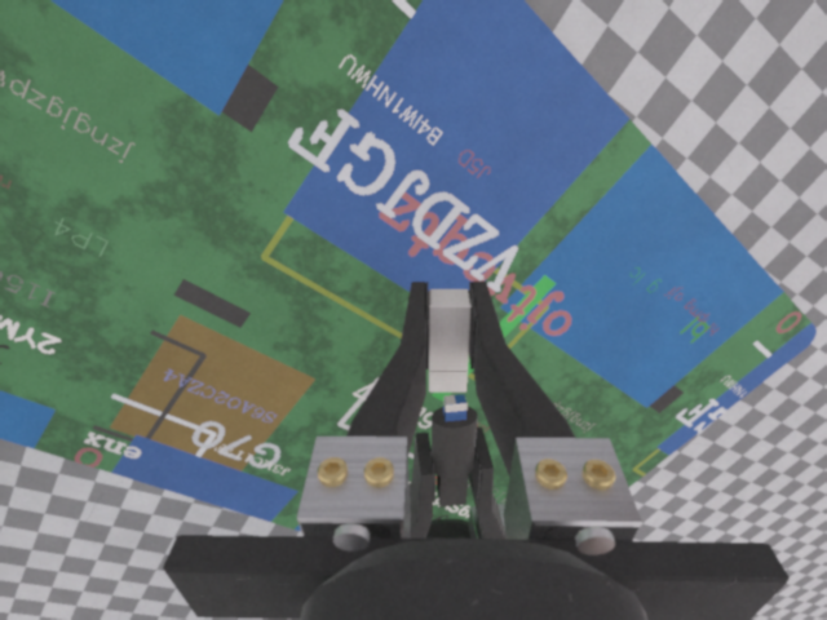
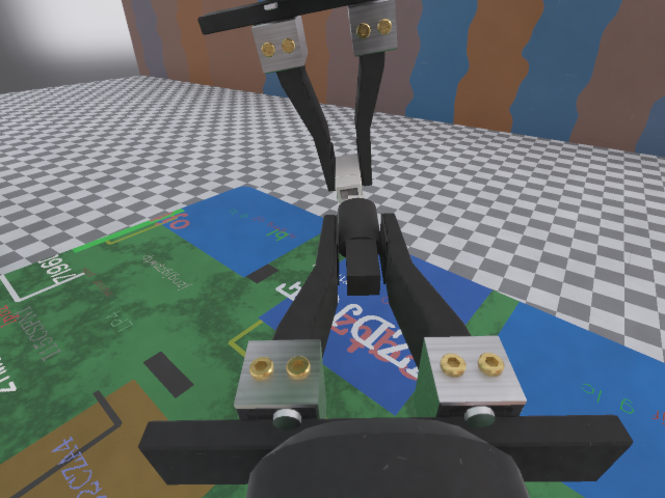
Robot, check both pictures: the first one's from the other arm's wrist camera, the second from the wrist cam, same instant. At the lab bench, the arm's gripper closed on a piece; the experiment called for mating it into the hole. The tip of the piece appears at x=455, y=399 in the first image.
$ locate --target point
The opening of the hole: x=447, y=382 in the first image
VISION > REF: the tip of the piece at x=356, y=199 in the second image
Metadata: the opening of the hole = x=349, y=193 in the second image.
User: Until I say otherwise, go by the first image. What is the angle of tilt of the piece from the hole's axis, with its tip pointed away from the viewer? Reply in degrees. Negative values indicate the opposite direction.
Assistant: 0
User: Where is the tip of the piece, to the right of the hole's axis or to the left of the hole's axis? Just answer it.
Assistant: right
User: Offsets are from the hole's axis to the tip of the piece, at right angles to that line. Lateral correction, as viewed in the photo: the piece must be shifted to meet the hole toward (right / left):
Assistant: Left
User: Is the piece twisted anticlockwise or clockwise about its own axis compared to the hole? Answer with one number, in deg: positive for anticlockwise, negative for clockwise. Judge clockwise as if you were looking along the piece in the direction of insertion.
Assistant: -7
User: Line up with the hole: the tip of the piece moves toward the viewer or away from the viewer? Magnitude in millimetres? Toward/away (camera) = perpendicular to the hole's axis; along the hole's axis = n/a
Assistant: 0 mm
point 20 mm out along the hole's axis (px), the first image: x=446, y=423
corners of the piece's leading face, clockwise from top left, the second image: x=347, y=195, x=364, y=194, x=364, y=203, x=348, y=203
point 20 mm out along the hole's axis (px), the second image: x=350, y=217
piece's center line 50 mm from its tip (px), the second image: x=362, y=274
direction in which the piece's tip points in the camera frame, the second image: [0.01, -0.61, 0.79]
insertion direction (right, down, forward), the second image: [0.01, -0.61, 0.79]
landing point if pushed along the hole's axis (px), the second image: x=355, y=191
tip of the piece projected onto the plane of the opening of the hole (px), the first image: x=456, y=384
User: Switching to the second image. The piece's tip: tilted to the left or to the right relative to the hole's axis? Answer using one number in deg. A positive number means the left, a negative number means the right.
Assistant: 0
